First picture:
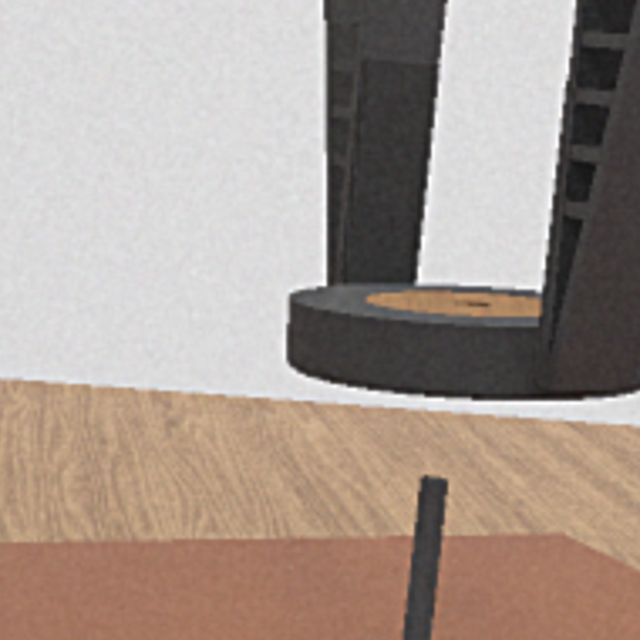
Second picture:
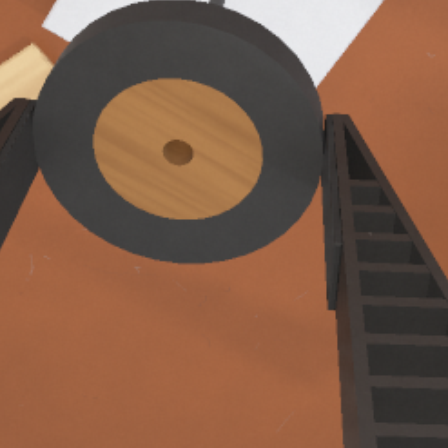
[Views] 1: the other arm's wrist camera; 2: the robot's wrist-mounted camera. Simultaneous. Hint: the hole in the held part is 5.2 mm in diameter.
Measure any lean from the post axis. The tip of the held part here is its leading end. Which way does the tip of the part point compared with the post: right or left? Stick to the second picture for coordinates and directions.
Right

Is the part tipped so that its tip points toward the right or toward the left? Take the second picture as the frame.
Its tip points toward the right.
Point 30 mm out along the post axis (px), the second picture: (176, 190)

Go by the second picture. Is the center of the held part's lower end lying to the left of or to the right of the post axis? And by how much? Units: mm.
Left, 0.8 mm

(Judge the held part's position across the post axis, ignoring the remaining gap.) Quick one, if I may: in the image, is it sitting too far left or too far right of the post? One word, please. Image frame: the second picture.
left
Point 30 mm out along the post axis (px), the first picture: (459, 253)
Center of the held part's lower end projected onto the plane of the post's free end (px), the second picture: (194, 87)

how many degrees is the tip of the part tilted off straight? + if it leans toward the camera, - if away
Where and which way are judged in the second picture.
+3°

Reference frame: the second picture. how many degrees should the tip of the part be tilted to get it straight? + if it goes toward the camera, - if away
-3°
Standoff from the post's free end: 14.2 mm
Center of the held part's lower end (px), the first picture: (469, 372)

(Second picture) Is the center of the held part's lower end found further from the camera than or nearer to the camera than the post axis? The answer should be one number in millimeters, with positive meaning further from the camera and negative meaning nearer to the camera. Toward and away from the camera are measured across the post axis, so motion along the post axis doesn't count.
-3.5

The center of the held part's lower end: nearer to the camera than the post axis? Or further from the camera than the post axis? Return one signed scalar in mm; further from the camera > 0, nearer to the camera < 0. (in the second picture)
-3.5
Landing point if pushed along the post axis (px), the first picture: (457, 478)
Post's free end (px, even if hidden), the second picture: (195, 104)
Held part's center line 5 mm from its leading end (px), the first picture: (470, 334)
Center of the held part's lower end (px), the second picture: (186, 124)
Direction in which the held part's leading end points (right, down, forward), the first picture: [-0.05, 1.00, 0.01]
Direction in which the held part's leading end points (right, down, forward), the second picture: [0.03, -0.53, 0.85]
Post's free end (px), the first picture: (434, 479)
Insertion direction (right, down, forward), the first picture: [-0.11, 0.99, 0.03]
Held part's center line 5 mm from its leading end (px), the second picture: (182, 139)
